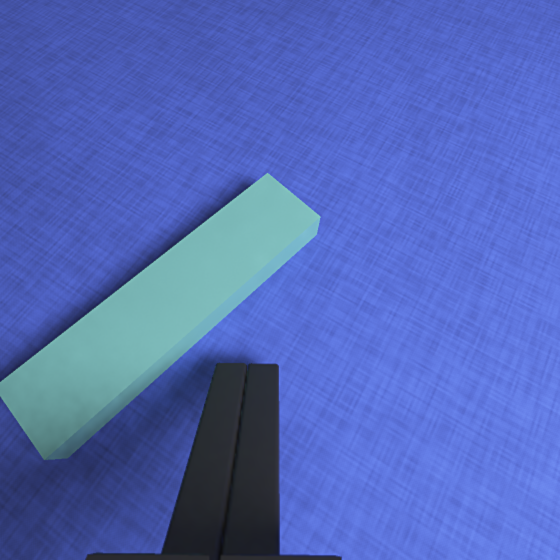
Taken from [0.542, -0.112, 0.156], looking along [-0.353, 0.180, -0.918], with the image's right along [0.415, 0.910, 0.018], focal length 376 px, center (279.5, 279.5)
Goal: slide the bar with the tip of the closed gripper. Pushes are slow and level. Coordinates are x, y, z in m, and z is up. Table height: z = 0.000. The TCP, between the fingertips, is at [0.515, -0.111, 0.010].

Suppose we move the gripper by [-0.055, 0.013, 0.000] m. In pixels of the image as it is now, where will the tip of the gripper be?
[226, 244]

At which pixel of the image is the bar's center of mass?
[178, 299]

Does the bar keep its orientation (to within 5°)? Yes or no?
No
